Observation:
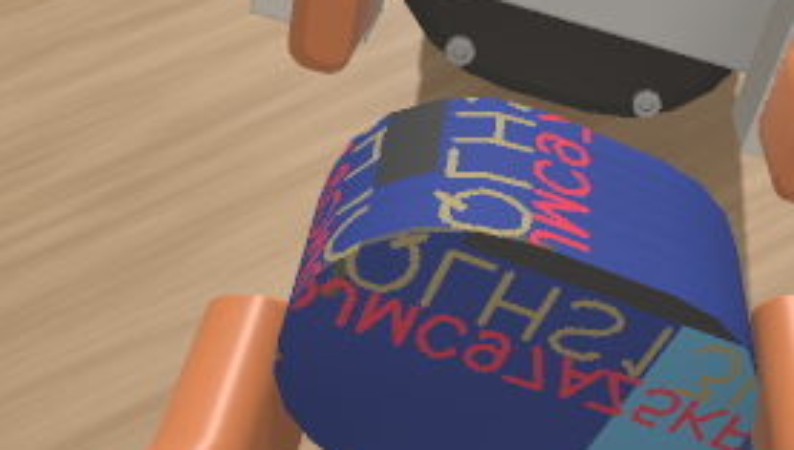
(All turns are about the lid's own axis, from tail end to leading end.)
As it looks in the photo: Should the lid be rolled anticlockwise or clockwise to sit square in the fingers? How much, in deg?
Anticlockwise, 27°
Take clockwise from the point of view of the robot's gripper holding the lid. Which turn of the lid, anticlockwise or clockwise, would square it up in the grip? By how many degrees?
Anticlockwise, 27°
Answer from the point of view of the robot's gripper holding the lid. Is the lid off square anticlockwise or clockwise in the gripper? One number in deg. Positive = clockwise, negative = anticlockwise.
27
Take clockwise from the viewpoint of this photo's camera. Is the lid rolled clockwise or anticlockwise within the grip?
Clockwise
